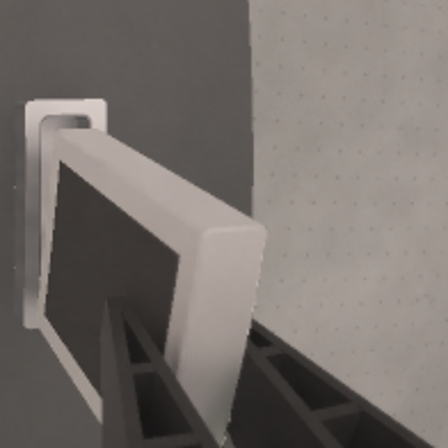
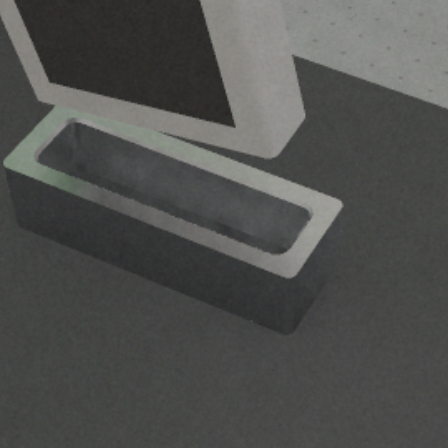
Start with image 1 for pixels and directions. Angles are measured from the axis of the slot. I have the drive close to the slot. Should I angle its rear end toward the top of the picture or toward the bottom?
Top
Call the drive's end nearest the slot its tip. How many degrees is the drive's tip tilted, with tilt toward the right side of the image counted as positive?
-5°
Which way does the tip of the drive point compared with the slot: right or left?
Left
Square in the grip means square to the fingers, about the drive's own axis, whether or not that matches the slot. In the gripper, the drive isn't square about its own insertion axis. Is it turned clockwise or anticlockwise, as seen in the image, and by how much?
clockwise, 3°
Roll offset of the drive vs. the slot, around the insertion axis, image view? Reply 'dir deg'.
cw 2
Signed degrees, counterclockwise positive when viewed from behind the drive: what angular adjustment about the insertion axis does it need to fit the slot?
+2
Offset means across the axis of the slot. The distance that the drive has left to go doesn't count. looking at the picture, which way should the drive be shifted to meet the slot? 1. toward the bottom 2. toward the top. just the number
2
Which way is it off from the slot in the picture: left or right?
Left
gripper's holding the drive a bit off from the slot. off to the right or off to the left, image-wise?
to the left
